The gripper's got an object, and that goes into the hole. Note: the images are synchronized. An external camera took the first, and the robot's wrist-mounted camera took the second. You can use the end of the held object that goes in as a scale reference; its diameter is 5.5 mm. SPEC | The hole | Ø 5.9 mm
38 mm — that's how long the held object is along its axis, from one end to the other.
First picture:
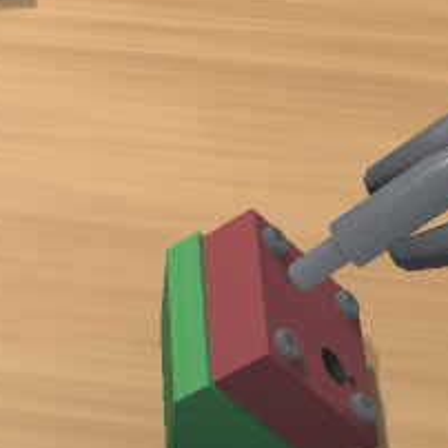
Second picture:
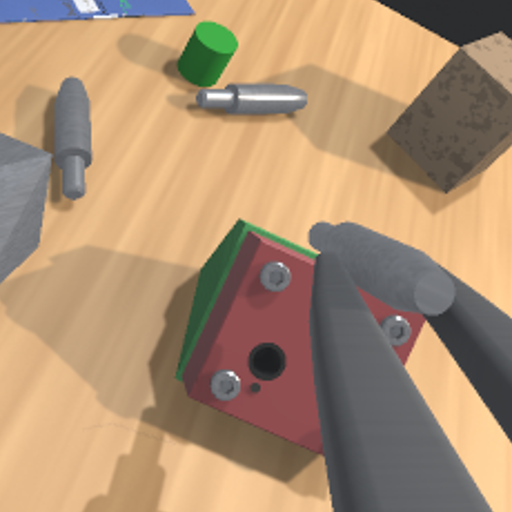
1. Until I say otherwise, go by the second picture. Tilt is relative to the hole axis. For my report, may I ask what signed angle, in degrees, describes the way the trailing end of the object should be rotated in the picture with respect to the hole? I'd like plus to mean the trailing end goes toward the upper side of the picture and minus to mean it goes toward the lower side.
+3°

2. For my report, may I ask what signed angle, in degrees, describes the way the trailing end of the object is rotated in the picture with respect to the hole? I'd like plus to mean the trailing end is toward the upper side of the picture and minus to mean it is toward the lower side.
-3°

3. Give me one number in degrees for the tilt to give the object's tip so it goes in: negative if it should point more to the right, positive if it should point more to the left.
-7°

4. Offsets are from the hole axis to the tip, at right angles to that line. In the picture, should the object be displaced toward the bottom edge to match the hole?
Yes

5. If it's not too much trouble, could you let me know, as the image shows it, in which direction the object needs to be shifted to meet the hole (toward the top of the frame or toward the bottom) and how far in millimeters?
Toward the bottom of the frame, 27.2 mm

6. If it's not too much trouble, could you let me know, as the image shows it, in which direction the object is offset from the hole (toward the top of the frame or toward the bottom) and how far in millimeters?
Toward the top of the frame, 27.2 mm

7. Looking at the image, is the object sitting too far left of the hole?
No
